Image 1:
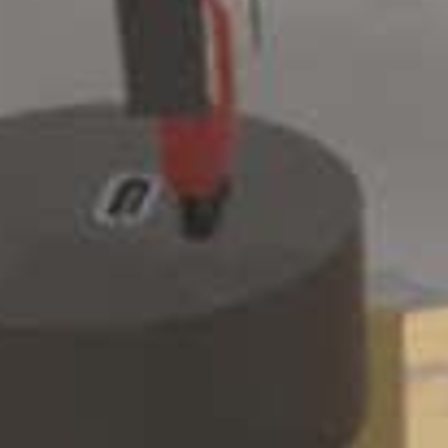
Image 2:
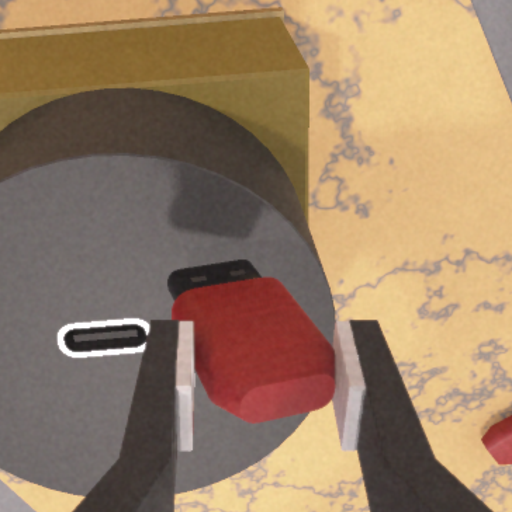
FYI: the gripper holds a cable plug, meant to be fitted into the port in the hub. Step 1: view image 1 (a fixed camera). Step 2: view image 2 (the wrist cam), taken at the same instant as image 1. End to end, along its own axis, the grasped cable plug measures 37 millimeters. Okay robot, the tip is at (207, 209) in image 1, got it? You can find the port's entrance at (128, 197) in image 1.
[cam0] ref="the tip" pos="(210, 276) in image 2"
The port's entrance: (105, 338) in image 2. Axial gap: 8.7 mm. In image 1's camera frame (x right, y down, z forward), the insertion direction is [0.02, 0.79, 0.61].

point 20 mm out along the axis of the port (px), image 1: (120, 83)
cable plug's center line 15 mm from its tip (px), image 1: (199, 132)
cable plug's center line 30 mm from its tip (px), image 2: (270, 370)
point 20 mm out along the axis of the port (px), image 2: (98, 403)
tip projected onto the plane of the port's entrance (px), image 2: (207, 252)
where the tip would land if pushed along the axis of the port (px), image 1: (210, 259)
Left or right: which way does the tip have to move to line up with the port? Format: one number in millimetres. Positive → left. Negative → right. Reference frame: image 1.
12.6
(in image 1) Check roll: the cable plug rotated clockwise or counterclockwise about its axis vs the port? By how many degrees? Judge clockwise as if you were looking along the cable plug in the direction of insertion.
clockwise, 4°
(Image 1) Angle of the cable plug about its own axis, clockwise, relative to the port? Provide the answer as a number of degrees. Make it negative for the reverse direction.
4
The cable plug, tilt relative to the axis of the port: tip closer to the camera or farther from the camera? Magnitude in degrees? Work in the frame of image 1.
farther, 14°
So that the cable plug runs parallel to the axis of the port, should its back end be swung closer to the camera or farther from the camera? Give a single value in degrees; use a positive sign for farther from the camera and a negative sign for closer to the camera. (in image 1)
14
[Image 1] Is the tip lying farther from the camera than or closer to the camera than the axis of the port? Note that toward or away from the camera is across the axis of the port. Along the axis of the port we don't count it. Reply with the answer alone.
closer
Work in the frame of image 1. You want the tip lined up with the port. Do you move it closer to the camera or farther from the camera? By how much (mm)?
farther, 25.6 mm
